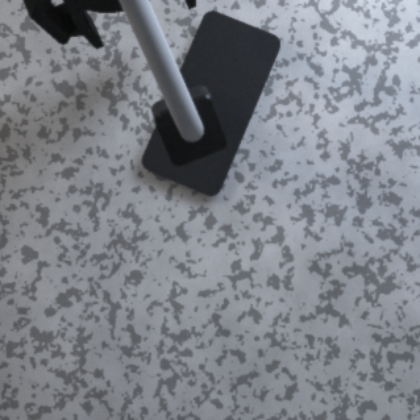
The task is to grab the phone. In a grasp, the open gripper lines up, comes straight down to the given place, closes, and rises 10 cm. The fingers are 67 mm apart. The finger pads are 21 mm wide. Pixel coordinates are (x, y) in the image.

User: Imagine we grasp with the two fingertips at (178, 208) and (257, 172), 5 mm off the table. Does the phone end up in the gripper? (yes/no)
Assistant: no
